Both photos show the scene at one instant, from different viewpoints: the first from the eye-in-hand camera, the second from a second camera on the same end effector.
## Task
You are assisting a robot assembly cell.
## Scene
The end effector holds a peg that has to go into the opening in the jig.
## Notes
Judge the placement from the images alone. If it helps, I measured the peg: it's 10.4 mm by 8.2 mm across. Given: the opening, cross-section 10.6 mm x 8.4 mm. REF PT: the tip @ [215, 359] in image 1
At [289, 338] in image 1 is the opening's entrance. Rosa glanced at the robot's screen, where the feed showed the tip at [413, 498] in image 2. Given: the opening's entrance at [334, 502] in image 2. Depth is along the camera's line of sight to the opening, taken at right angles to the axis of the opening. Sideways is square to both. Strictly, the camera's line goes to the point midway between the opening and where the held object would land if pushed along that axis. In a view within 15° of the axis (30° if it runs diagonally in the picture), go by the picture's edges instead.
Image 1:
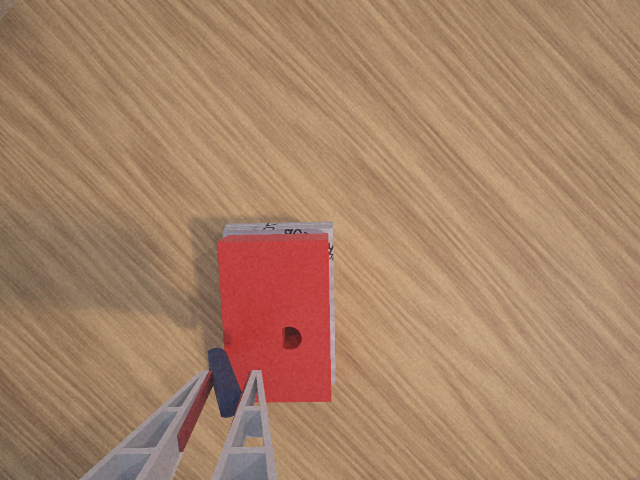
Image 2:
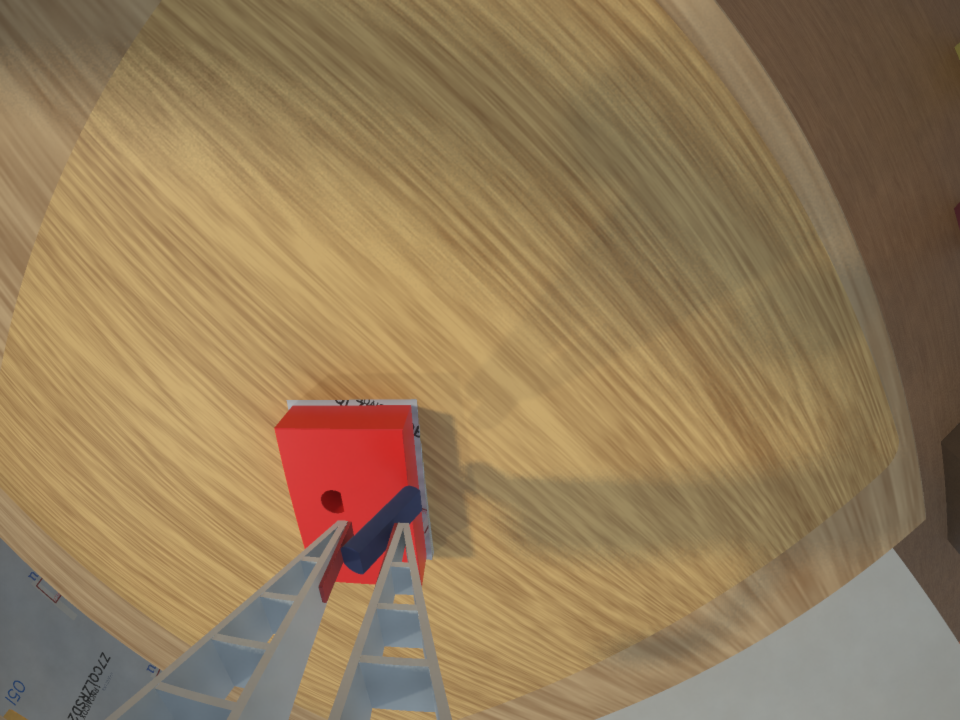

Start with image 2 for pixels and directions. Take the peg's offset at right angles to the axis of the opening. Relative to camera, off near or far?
Near
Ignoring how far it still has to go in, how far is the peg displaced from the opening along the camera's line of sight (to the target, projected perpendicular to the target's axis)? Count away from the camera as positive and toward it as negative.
-18.1 mm
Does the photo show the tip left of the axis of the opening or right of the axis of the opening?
right
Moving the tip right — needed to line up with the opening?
no
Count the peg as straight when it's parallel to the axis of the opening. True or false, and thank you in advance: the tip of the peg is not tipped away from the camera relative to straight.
True
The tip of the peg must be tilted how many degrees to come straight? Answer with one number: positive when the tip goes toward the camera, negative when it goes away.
-10°
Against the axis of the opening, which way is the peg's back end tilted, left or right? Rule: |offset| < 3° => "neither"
left
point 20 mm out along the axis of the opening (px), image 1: [284, 360]
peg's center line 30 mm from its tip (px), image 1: [226, 395]
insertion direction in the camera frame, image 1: [0.02, -0.17, 0.99]
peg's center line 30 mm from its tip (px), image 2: [363, 550]
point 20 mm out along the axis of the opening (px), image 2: [319, 536]
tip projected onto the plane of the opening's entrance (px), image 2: [415, 489]
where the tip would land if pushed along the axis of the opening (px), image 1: [218, 353]
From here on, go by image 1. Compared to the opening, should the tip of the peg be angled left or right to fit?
Right.
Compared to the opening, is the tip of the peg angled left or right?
Left.
